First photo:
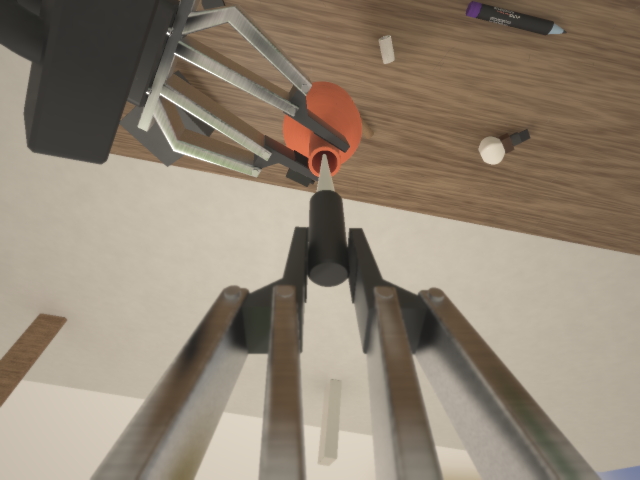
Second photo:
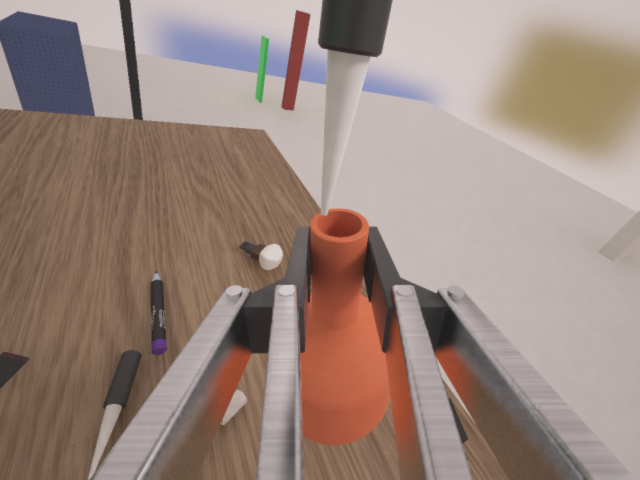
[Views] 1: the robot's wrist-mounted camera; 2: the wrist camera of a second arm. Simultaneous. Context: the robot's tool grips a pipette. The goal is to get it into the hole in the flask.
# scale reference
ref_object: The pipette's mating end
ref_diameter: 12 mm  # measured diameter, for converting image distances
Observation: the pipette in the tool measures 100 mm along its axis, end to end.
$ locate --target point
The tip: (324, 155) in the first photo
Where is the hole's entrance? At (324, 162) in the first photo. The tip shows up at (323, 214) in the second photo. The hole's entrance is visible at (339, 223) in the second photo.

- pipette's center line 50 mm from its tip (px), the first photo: (326, 202)

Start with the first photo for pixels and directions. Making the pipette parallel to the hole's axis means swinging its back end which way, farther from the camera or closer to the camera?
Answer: closer

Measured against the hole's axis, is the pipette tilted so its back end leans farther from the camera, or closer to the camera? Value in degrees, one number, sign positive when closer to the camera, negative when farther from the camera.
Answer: -9
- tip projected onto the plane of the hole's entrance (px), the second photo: (323, 230)

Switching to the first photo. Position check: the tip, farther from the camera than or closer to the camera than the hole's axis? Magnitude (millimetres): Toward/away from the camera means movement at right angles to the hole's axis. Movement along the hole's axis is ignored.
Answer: closer, 7.7 mm

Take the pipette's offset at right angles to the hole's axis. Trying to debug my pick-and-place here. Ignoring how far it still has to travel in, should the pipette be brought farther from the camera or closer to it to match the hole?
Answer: Farther
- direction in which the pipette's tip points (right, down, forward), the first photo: [-0.02, -0.68, 0.74]
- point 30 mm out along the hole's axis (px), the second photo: (343, 147)
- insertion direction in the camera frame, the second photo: [-0.01, 0.80, 0.60]
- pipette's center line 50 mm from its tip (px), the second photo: (348, 54)
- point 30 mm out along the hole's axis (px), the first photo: (325, 181)

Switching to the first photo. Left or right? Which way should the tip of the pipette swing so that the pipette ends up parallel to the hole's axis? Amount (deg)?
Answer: left, 1°
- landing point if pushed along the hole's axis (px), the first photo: (324, 152)
